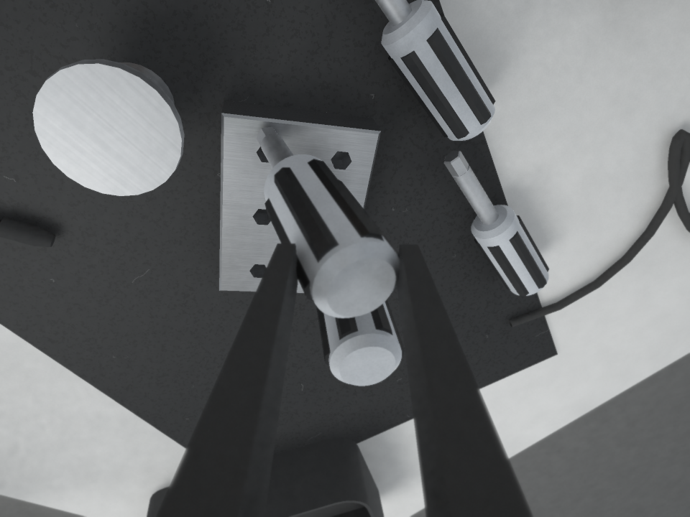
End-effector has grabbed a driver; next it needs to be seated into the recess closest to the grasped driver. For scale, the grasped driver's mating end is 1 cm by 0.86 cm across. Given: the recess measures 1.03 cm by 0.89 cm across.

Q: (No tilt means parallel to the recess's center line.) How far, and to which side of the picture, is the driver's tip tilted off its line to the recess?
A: 12° to the left
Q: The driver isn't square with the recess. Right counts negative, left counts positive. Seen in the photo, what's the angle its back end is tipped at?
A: -12°
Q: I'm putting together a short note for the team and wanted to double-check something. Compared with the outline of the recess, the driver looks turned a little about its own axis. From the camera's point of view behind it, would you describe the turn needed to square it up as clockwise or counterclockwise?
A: Clockwise
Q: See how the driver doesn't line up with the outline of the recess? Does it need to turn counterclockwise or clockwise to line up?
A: clockwise
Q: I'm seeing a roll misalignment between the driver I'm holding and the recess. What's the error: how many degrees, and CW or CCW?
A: 9° CCW
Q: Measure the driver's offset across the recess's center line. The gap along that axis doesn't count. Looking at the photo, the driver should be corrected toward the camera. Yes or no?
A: No
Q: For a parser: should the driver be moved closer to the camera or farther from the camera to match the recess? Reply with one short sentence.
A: It should be moved farther from the camera.
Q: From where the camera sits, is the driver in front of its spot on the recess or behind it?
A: in front
